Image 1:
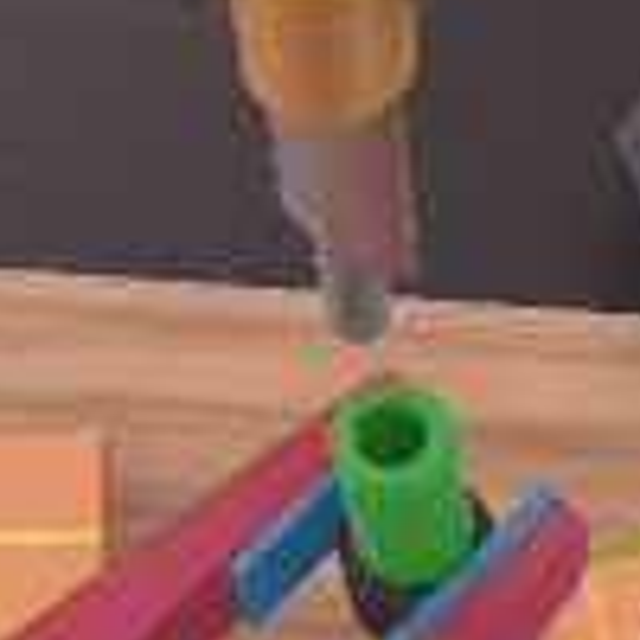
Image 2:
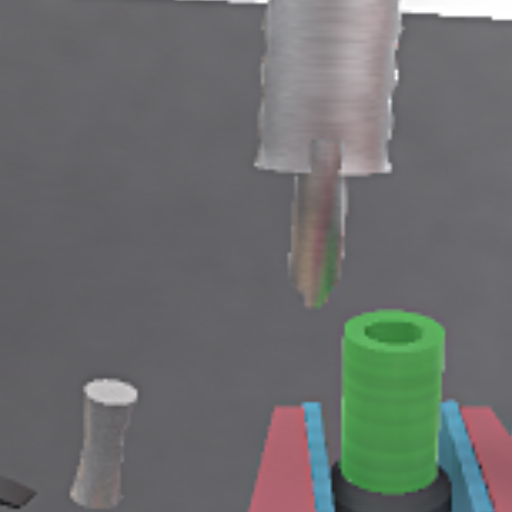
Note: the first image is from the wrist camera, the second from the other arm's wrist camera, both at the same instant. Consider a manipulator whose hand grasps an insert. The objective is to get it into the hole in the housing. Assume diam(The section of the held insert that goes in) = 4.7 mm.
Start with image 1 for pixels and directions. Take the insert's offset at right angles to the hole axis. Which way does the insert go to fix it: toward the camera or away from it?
Toward the camera, 8.2 mm.
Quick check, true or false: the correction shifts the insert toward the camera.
True
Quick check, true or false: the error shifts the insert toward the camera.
False
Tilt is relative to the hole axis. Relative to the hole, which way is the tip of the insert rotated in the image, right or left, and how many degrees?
Left, 4 degrees
